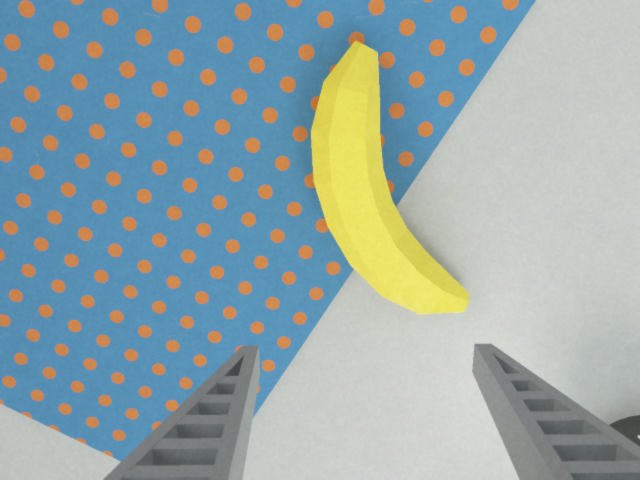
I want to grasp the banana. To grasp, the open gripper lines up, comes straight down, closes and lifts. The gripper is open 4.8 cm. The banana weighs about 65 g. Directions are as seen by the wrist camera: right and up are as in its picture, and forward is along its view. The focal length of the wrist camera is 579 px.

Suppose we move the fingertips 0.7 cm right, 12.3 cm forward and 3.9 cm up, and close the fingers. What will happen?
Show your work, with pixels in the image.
Open fingertips: (304, 212) and (414, 211)
Their height above the table: 2.3 cm
Way in: clear.
The fingers overlap it by 0.4 cm from their tips.
They meet a corner or a slope.
That's too steep for friction to hold.
Answer: It slips out of the fingers as they lift.

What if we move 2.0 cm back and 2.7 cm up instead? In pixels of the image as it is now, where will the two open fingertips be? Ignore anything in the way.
(248, 237) and (500, 235)

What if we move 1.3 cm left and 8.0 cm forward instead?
(246, 314) and (379, 312)

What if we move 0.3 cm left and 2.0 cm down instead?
(245, 451) and (459, 448)

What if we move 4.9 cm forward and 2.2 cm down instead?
(275, 399) and (431, 397)

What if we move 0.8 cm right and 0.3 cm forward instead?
(296, 357) and (506, 355)

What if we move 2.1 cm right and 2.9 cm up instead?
(351, 232) and (565, 230)
